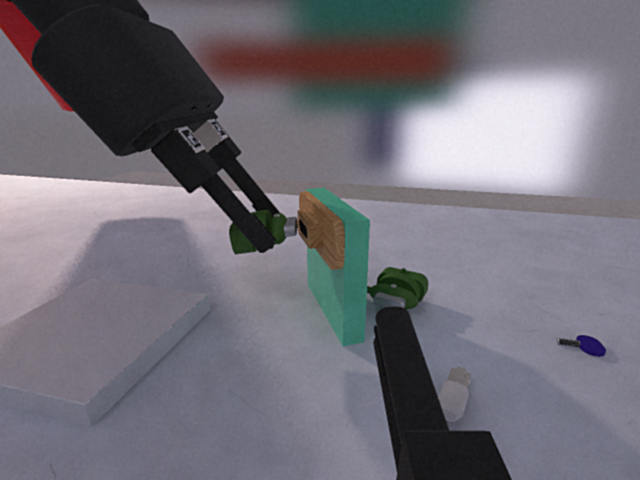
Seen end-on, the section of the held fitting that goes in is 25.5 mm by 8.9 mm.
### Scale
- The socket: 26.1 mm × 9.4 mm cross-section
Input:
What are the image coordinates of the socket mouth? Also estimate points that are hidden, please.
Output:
(303, 228)
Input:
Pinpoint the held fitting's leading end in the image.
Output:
(296, 225)
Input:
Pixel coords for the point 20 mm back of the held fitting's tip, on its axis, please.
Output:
(270, 229)
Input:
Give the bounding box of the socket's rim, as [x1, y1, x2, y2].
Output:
[299, 219, 307, 238]
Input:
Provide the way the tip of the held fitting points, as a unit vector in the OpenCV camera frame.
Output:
[0.99, -0.13, -0.05]
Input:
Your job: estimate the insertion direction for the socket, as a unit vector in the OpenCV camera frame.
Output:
[0.96, -0.10, 0.26]
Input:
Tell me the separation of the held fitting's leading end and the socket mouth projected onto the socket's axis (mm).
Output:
4.4 mm
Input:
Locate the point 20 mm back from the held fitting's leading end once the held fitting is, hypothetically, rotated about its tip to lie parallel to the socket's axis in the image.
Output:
(269, 228)
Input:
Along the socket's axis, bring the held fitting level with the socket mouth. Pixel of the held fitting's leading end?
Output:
(302, 225)
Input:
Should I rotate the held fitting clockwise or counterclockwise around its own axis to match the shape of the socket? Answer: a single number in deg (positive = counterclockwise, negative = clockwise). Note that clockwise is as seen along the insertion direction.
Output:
+1
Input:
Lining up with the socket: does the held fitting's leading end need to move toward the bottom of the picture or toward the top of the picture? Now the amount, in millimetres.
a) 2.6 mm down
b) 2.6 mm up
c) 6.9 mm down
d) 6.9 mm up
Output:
a
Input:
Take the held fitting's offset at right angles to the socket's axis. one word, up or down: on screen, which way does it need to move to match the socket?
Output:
down
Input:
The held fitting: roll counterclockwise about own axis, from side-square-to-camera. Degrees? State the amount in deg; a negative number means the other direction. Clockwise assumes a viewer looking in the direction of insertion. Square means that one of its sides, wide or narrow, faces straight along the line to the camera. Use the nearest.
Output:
-19
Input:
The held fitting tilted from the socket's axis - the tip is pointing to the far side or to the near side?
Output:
near side
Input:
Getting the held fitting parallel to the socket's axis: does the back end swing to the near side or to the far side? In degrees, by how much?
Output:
near side, 18 degrees
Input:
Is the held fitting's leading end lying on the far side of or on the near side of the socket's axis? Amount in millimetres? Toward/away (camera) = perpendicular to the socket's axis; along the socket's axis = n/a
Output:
Unclear from this view: somewhere between 3.0 mm to the near side and 12.0 mm to the far side. A closer look or another angle would help.
